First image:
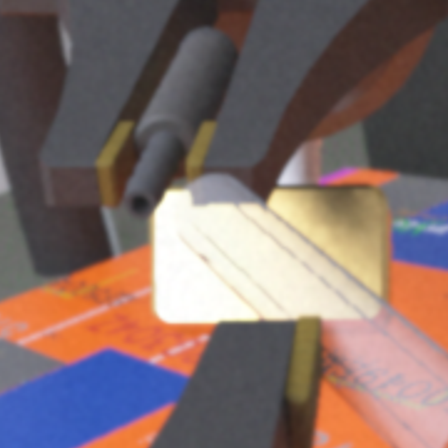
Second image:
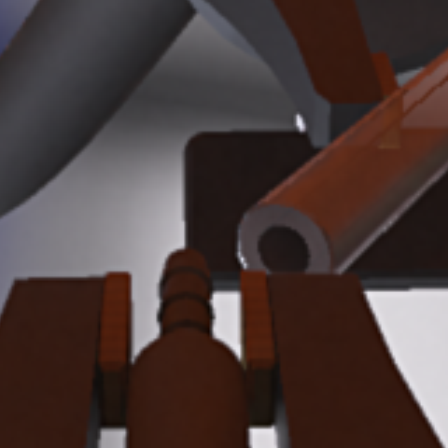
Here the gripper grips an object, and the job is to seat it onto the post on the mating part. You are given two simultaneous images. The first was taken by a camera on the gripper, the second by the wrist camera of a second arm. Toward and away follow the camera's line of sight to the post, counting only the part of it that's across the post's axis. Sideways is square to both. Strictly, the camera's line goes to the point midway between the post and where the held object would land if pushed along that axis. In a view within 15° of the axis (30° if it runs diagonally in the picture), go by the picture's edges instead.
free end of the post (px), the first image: (140, 204)
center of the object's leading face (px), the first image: (211, 213)
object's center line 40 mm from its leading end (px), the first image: (391, 375)
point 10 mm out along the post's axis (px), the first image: (122, 242)
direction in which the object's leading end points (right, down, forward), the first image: [-0.49, -0.49, 0.72]
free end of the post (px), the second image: (185, 267)
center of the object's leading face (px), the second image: (283, 252)
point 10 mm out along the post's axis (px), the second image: (184, 215)
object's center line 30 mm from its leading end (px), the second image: (421, 130)
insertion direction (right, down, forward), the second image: [0.00, 0.54, -0.84]
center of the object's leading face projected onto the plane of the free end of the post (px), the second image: (285, 264)
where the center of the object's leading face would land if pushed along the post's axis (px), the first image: (214, 205)
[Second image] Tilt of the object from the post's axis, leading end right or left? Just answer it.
left
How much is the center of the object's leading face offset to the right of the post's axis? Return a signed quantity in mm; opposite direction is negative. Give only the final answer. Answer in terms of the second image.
8.2
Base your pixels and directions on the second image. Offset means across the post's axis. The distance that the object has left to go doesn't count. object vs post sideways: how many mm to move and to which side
8.2 mm, left
